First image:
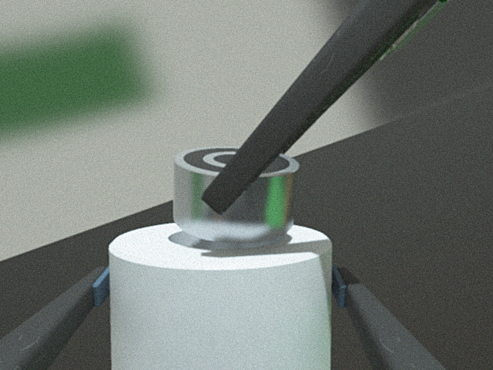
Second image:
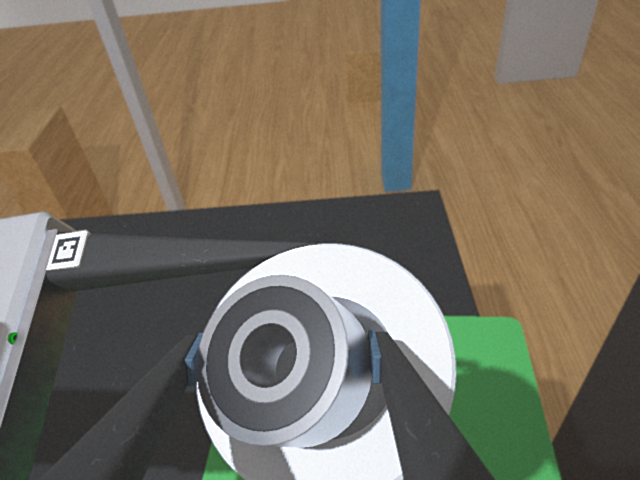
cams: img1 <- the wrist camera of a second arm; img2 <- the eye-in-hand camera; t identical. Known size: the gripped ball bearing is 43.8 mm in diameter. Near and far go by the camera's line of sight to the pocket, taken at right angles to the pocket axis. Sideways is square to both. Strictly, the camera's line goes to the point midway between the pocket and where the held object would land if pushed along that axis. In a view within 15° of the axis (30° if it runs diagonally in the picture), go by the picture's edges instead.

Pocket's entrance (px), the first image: [226, 235]
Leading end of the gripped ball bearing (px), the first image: [233, 216]
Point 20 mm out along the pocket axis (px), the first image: [226, 184]
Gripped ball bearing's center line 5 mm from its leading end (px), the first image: [234, 203]
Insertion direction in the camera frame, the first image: [0.00, 1.00, 0.06]
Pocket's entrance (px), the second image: [324, 363]
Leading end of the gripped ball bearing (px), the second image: [301, 367]
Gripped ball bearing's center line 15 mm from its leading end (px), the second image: [279, 359]
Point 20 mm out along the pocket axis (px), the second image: [315, 346]
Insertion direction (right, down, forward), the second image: [0.13, 0.46, 0.88]
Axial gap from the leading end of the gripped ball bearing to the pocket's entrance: 8.3 mm
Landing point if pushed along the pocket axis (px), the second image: [305, 373]
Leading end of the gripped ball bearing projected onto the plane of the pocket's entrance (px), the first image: [233, 239]

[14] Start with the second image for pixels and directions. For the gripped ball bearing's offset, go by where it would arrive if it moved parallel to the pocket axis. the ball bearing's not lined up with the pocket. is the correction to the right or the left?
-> to the right

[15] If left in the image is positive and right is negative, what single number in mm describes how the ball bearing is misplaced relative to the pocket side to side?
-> +6.7 mm

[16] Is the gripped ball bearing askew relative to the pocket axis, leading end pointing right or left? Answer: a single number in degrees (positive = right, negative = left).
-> 14

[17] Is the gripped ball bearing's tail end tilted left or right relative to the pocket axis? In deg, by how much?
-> 14 deg left

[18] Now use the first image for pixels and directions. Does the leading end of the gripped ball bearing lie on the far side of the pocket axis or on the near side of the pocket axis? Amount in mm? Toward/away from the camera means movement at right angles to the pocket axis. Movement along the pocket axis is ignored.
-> 6.1 mm to the near side
